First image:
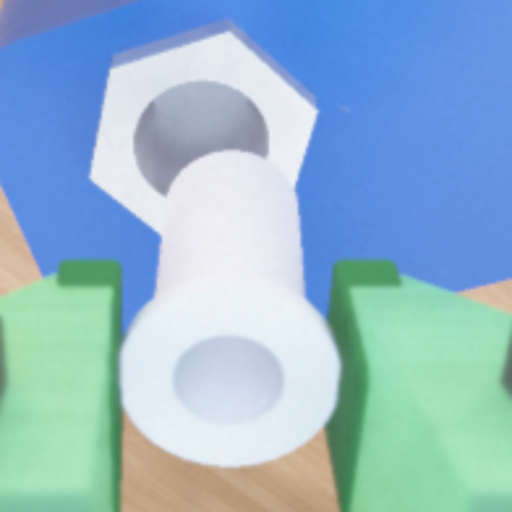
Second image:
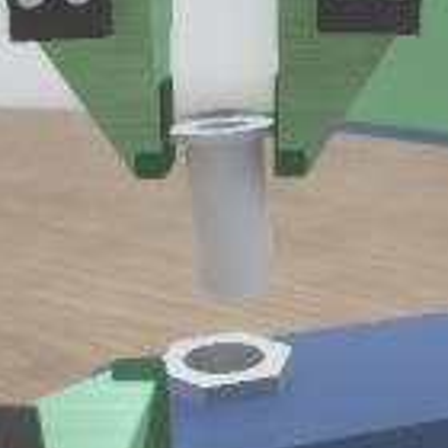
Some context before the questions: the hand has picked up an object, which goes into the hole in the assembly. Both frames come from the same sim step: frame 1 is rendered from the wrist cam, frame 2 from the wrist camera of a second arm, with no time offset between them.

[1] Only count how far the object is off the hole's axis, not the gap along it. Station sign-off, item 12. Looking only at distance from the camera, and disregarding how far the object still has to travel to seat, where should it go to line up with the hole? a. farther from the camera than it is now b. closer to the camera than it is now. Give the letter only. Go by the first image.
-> b
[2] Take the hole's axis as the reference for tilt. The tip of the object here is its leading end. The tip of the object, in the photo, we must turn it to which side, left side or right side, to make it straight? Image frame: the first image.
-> left
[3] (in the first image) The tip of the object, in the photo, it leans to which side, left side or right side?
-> right
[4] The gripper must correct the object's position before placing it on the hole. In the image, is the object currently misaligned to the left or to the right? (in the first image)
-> To the right
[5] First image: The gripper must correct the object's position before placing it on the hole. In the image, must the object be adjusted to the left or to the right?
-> To the left
